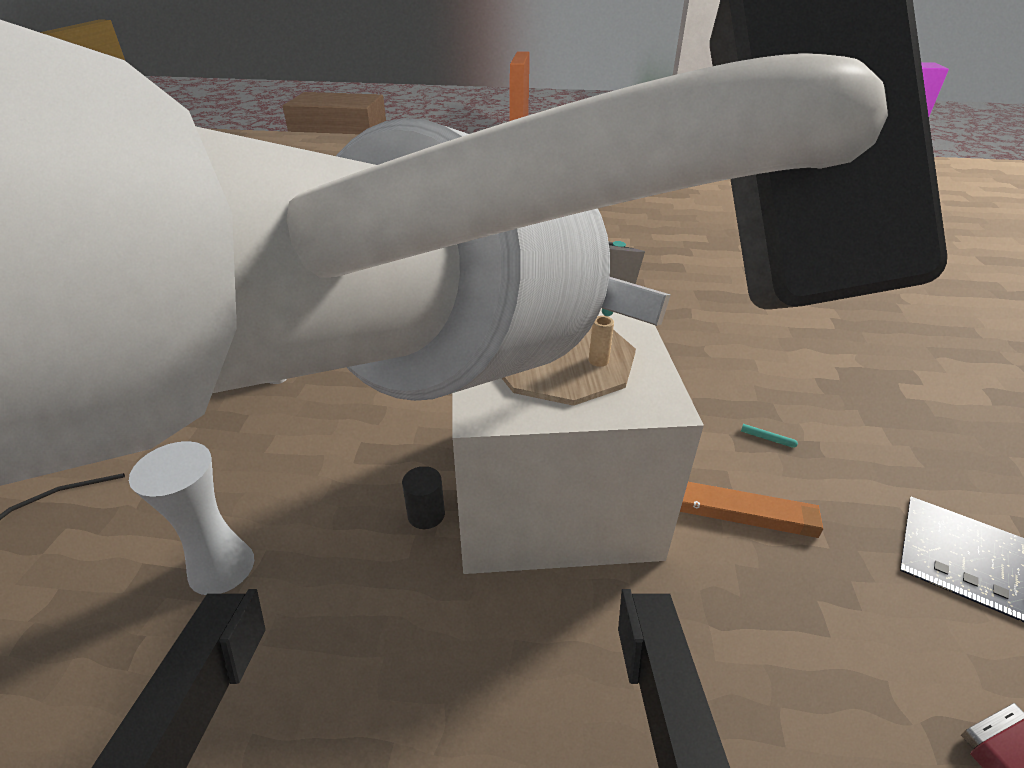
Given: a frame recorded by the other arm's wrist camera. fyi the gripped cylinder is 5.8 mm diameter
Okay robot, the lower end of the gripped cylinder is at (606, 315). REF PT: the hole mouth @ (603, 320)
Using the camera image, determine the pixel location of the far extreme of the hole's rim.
(603, 317)
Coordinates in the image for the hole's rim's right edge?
(610, 321)
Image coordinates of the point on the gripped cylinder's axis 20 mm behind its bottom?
(613, 278)
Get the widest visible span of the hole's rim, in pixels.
14
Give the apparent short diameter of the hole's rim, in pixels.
7
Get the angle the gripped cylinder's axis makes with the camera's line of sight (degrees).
59
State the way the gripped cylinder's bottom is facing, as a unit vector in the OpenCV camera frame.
[-0.05, 0.78, 0.63]
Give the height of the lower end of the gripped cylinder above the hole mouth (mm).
4.9
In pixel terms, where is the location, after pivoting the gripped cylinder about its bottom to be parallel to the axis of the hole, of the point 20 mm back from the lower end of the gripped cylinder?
(611, 278)
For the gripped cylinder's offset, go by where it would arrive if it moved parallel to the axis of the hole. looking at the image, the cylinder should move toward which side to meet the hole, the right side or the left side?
the left side
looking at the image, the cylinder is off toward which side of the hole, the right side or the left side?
the right side
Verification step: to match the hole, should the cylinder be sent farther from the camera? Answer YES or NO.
YES
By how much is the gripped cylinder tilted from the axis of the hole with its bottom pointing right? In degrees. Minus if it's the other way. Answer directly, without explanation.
-3
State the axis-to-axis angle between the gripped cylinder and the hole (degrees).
3
